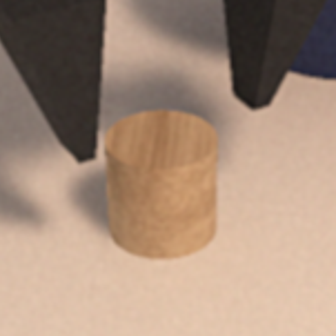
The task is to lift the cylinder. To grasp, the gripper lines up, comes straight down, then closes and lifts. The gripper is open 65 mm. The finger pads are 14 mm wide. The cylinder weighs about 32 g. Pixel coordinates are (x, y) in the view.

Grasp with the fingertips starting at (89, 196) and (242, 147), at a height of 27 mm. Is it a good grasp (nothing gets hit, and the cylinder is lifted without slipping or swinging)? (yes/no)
yes
